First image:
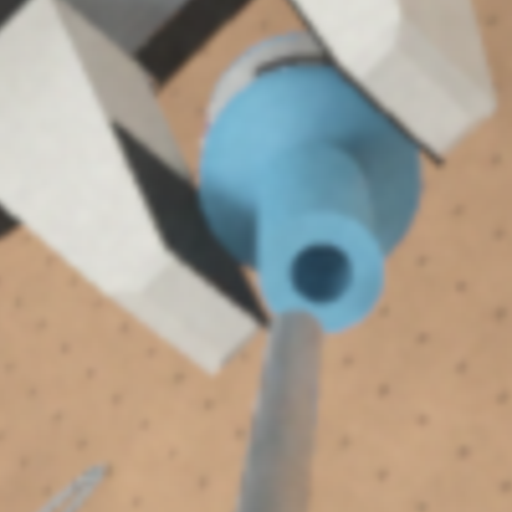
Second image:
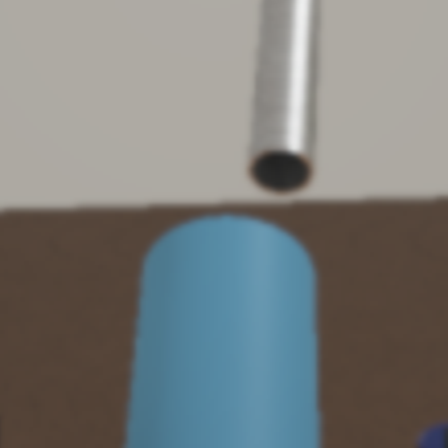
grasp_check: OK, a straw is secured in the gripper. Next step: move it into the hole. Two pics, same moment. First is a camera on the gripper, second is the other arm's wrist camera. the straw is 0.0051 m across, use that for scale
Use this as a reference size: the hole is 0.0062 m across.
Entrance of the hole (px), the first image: (321, 273)
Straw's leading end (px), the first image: (295, 336)
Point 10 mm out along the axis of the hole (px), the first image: (324, 304)
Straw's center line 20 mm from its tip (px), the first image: (285, 413)
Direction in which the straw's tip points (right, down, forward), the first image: [0.09, -0.20, 0.98]
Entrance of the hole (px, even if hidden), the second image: (228, 278)
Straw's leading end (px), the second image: (280, 171)
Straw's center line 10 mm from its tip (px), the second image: (286, 85)
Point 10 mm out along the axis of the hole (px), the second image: (231, 181)
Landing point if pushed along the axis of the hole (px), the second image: (281, 279)
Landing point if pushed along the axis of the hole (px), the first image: (293, 300)

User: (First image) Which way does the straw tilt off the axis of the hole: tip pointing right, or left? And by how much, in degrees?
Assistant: 3 deg right

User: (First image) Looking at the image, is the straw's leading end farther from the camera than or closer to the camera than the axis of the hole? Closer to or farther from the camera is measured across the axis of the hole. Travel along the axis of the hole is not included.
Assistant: Farther

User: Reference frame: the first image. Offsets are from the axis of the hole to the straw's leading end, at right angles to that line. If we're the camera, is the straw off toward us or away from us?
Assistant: away from us

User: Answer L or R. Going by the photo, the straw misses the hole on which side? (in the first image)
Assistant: L

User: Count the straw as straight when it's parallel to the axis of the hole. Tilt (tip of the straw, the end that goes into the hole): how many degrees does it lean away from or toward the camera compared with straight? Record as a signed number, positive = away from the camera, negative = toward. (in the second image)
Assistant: 2°
